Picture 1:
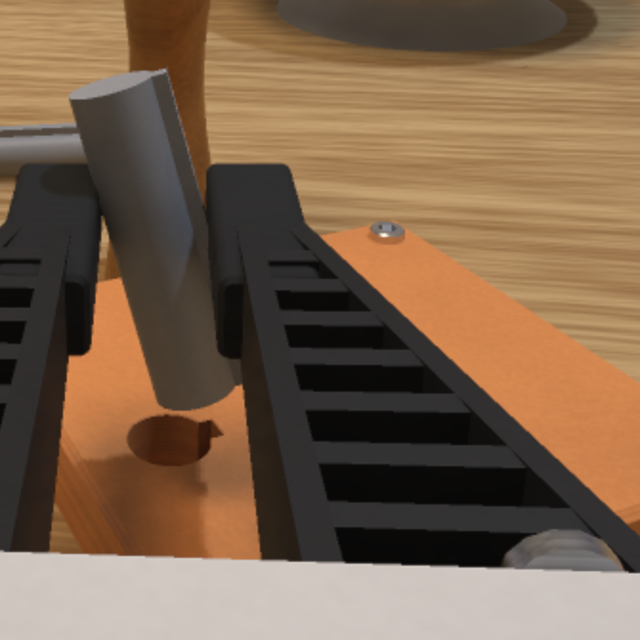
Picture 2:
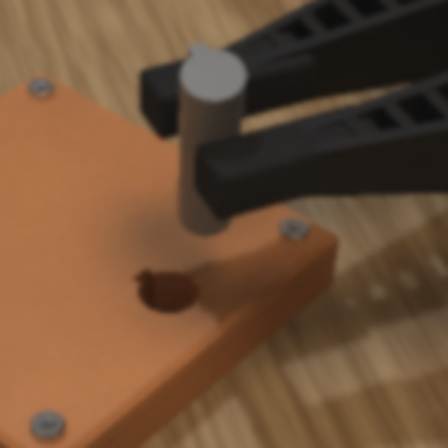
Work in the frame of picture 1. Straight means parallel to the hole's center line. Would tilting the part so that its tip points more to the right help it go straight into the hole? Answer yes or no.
no
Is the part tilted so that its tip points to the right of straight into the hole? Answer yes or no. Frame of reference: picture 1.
yes
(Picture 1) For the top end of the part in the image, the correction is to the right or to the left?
right
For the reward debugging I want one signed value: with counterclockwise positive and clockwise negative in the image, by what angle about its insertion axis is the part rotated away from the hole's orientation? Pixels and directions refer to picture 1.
-25°
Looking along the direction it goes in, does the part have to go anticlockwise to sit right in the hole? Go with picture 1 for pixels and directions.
Yes
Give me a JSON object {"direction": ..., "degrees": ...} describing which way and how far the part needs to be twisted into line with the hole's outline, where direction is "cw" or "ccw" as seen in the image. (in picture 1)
{"direction": "ccw", "degrees": 25}
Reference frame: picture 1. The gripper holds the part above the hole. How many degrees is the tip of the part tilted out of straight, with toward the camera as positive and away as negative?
+7°
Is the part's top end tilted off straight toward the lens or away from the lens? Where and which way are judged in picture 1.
Away from the lens, 7 degrees.
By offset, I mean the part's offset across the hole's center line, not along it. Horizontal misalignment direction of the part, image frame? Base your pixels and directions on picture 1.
right
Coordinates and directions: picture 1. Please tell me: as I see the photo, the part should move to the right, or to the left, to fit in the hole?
To the left
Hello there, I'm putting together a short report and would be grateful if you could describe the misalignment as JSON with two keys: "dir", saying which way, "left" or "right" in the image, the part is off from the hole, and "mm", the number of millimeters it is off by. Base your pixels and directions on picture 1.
{"dir": "right", "mm": 2.9}
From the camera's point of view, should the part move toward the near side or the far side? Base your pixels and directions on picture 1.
Toward the far side.
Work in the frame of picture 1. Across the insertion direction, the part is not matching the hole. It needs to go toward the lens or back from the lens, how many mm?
Back from the lens, 7.2 mm.
